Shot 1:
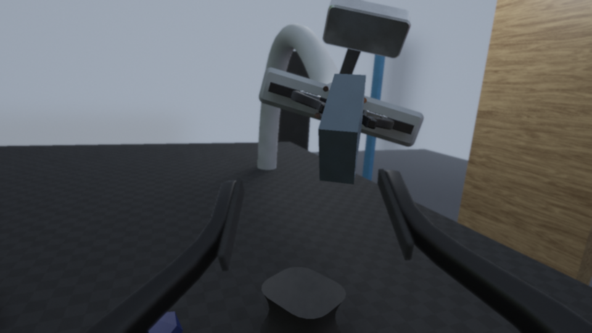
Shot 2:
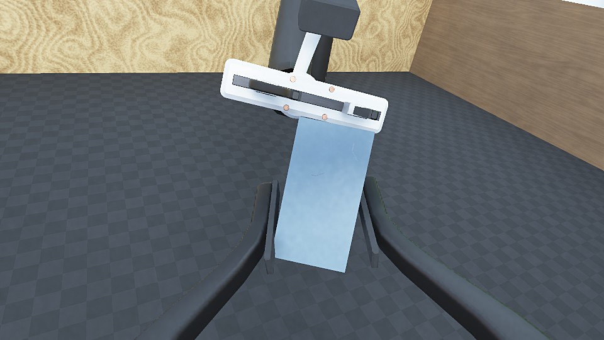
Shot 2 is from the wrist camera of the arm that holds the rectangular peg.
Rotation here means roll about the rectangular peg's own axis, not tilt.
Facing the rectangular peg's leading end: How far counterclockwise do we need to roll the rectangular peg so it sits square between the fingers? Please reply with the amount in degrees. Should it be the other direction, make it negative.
-15.7
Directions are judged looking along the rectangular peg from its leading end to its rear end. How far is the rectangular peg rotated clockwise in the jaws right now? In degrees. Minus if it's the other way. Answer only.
-15.7
